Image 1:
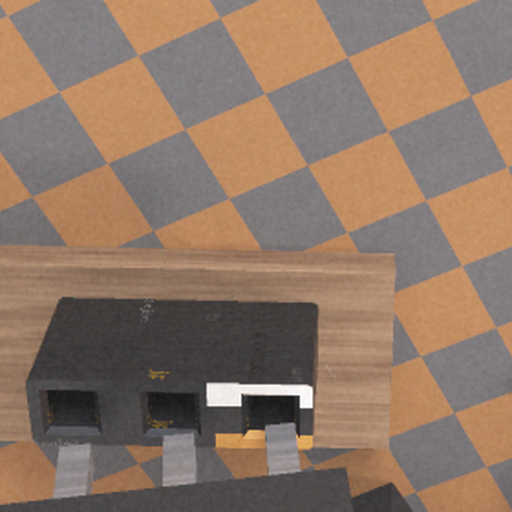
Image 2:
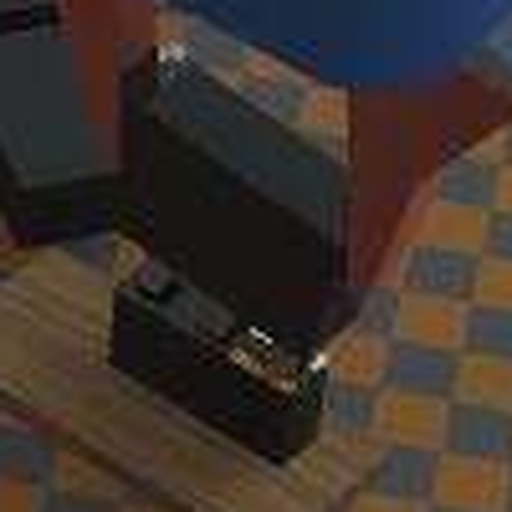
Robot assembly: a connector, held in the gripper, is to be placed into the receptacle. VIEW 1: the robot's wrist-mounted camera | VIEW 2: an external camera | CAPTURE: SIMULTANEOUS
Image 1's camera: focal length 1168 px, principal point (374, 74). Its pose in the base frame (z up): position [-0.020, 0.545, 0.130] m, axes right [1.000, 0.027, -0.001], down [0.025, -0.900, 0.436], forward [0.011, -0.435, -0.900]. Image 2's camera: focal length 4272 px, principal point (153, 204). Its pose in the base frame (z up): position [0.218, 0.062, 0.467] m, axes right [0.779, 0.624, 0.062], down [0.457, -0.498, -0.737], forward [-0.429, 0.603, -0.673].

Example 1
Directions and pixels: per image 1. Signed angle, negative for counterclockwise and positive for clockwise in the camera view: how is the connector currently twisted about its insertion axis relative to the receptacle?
-2°

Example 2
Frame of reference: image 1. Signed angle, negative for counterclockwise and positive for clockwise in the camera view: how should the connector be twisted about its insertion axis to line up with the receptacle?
2°

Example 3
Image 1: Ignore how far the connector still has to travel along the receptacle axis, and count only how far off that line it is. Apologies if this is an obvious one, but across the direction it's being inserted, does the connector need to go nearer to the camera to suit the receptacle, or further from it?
nearer

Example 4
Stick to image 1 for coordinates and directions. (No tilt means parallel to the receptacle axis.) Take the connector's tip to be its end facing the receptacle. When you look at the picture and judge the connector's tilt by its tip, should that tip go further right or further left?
The tip should go further right.

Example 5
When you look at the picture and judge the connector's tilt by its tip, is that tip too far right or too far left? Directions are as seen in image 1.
The tip is too far left.
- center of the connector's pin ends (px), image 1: (179, 445)
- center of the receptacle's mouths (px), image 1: (170, 415)
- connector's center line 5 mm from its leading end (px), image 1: (179, 477)
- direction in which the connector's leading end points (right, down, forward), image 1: [-0.15, -0.44, 0.89]
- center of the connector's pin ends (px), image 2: (216, 326)
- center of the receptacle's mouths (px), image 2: (220, 323)
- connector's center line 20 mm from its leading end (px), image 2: (241, 238)
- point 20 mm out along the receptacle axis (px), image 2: (230, 225)
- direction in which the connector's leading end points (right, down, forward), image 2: [-0.17, 0.66, 0.73]
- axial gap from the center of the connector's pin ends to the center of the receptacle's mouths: 2.2 mm
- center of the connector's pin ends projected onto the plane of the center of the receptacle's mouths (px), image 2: (215, 336)
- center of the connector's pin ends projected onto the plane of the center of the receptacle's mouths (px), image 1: (182, 432)

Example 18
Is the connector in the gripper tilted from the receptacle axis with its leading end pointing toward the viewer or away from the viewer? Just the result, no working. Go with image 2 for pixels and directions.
away

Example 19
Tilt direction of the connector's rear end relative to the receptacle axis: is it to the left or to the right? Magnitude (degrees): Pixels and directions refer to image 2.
7° right
